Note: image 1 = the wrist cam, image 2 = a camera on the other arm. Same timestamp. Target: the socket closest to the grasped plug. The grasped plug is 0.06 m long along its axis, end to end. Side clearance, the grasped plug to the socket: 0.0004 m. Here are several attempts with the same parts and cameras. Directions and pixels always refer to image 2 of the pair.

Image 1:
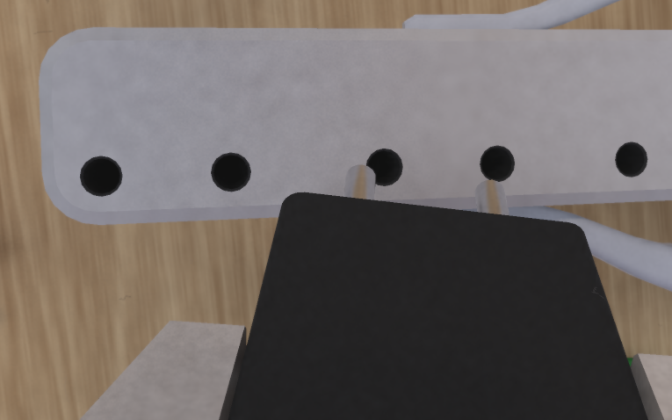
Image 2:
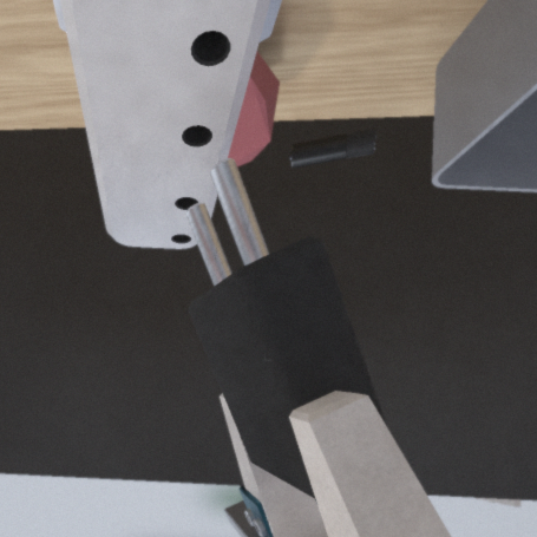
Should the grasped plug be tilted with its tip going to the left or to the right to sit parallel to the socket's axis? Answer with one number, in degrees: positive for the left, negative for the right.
-26
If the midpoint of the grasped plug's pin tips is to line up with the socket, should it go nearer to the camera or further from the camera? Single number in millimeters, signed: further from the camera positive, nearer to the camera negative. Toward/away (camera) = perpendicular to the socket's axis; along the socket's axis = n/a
-6
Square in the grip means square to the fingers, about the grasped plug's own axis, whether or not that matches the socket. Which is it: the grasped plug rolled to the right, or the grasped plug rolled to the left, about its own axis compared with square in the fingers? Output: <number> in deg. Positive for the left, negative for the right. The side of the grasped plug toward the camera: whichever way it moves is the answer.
-3
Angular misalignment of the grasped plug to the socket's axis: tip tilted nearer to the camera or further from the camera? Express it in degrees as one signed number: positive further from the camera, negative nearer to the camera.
-15
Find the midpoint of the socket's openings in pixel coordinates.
(203, 98)
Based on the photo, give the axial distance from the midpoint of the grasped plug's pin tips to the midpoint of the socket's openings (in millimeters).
12 mm

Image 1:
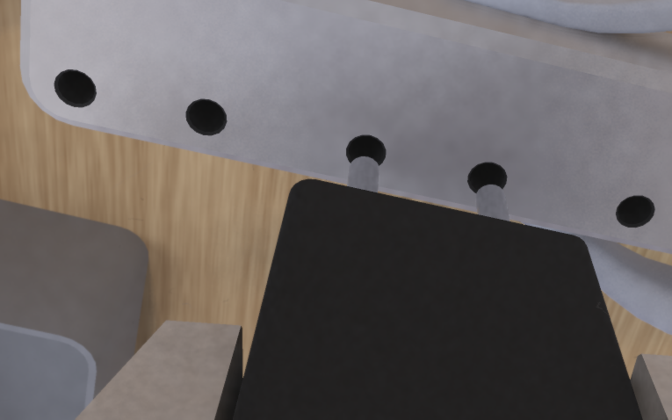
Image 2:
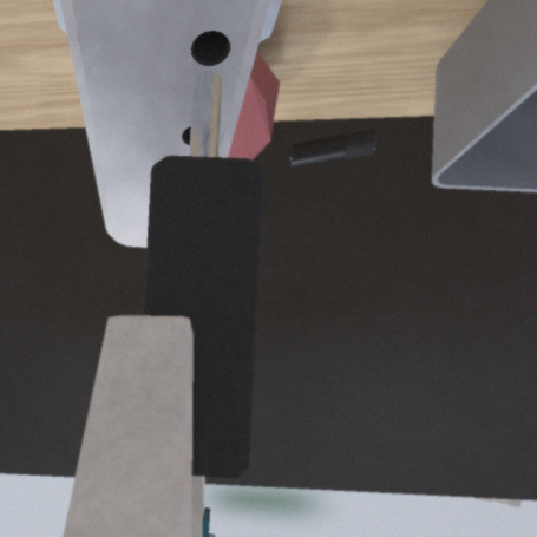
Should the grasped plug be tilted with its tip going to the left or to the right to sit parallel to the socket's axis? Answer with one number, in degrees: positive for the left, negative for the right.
0
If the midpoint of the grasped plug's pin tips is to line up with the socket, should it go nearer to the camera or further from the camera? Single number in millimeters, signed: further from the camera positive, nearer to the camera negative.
0
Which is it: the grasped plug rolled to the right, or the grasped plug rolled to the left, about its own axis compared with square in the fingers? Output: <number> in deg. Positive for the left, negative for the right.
-9
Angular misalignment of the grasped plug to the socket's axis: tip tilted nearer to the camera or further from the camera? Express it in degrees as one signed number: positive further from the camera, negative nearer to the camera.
0
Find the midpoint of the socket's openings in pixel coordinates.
(203, 98)
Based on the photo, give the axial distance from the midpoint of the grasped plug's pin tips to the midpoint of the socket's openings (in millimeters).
5 mm

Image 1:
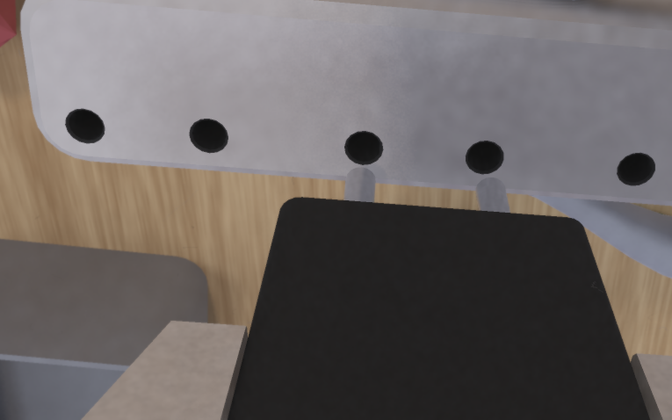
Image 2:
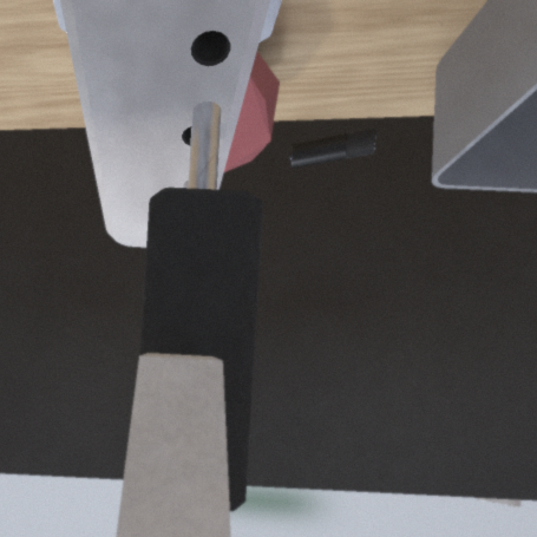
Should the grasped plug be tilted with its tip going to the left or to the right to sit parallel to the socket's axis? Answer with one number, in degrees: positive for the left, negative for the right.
0
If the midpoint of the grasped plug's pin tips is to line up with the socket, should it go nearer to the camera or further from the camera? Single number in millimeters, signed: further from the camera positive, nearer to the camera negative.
0
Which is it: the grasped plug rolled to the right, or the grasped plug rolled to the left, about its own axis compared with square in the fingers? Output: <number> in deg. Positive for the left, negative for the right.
0
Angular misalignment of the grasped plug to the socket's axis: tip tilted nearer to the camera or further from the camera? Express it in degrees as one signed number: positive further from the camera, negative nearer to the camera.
0
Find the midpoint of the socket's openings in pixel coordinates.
(203, 98)
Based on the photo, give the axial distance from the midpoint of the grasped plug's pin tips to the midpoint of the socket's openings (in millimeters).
9 mm

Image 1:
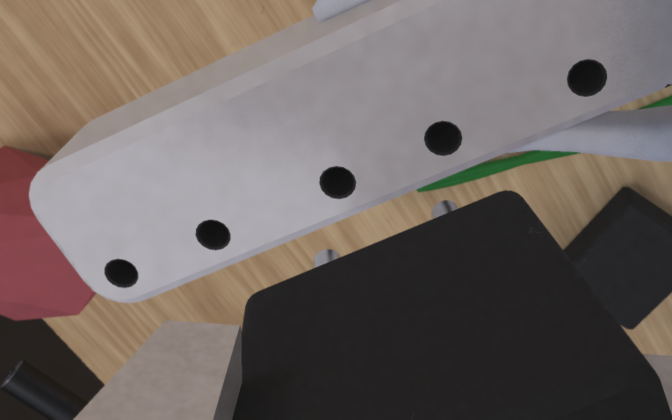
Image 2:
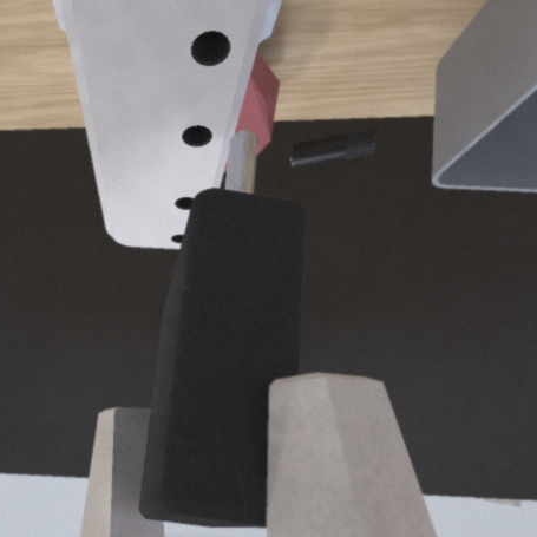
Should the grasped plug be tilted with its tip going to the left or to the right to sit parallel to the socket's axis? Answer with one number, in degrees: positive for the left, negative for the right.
+2
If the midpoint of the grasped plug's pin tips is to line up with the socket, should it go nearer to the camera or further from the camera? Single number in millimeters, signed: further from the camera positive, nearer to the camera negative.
-3
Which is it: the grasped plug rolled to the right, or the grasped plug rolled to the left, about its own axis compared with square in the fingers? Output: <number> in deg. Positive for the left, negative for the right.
+26
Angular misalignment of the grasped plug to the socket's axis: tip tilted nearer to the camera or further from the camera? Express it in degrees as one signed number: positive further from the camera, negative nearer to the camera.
+12
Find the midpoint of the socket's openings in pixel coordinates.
(203, 98)
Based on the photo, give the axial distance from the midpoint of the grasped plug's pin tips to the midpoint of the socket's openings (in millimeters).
14 mm

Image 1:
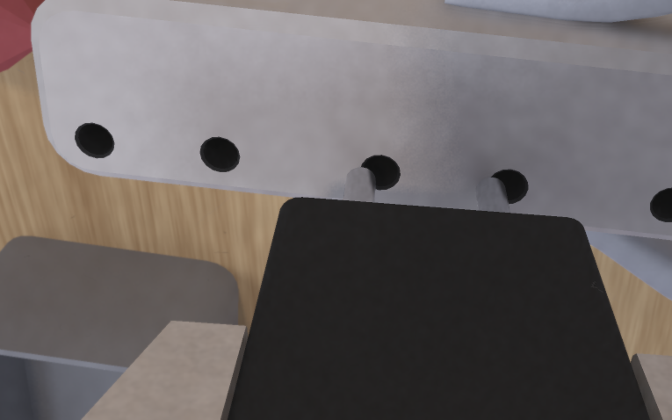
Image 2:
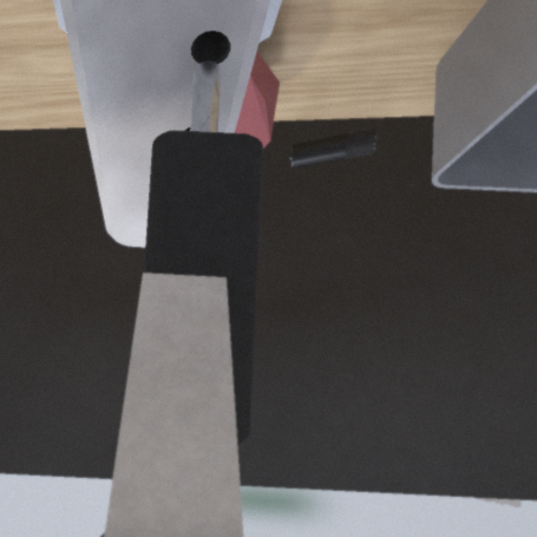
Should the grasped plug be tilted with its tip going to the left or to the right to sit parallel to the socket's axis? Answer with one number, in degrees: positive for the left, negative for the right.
0
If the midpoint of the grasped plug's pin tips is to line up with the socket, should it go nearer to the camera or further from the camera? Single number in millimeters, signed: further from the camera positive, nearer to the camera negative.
-3
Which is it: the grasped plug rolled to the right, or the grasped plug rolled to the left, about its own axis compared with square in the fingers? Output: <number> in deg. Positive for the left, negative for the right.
0
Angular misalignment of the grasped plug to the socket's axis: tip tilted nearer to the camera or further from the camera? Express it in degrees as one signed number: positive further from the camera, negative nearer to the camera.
+4
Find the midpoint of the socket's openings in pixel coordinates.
(203, 98)
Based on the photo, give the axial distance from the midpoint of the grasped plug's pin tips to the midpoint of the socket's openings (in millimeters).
2 mm
